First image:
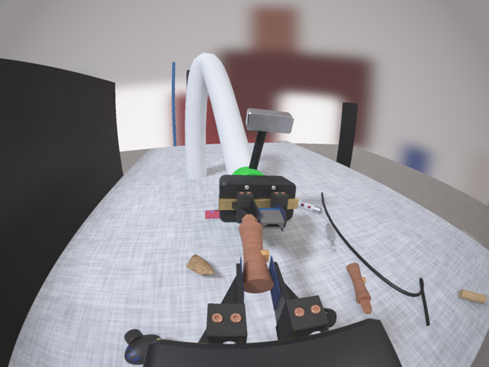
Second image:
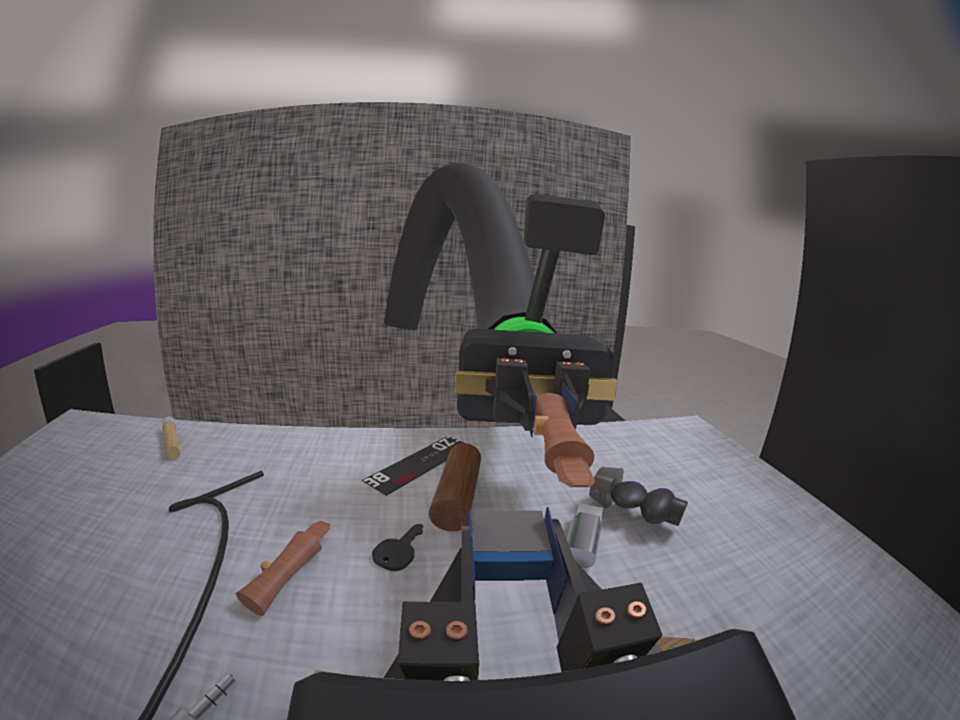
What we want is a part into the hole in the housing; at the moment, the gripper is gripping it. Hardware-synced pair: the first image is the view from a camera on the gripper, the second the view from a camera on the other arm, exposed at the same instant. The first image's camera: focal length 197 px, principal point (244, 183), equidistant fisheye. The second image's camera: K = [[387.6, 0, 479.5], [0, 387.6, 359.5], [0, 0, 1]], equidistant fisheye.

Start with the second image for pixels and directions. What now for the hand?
Move the part 26.6 mm left and 5.3 mm away from the camera. Then guide it straight in.
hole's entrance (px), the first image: (272, 225)
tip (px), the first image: (248, 214)
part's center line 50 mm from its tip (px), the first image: (253, 253)
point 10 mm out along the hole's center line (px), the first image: (274, 231)
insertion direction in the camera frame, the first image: [-0.07, -0.41, 0.91]
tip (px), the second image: (580, 486)
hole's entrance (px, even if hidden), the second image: (507, 519)
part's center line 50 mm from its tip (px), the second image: (557, 428)
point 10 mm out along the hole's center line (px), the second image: (506, 503)
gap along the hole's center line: 0.8 mm
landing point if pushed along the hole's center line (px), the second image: (581, 487)
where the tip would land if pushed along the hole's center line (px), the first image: (248, 214)

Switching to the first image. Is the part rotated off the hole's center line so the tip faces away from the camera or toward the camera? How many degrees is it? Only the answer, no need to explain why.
0°
